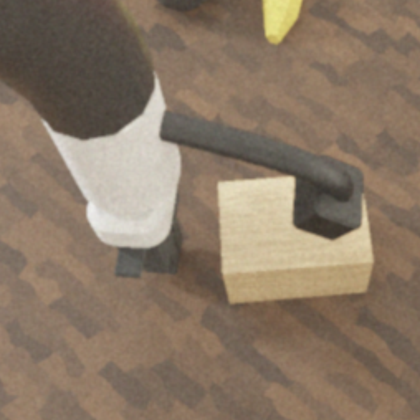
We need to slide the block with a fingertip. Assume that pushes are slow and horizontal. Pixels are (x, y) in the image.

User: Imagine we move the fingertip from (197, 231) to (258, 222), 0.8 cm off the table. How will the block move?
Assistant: It slides, and turns clockwise by about 10° (seen from above).
